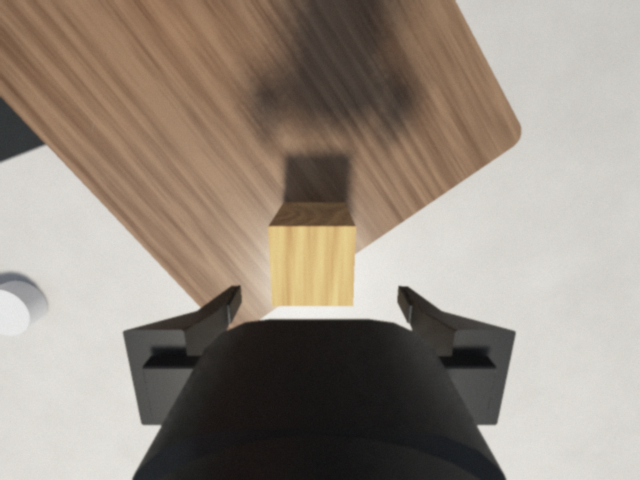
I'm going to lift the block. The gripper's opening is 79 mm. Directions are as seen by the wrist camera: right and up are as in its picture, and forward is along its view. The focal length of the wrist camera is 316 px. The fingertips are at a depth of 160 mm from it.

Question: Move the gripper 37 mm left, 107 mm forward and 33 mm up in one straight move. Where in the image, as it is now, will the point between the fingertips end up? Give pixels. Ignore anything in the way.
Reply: (275, 232)

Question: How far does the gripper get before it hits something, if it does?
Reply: About 54 mm

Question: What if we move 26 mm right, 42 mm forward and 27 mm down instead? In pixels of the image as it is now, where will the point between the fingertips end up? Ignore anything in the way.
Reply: (360, 324)

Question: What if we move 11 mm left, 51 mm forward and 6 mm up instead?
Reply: (303, 271)

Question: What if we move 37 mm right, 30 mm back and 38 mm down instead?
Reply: (408, 397)

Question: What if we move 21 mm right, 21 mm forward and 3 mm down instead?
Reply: (355, 292)

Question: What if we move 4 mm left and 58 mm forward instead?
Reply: (313, 279)

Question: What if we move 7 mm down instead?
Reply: (319, 306)

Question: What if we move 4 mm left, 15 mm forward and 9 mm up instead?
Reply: (312, 272)

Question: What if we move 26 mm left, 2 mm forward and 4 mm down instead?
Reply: (269, 301)
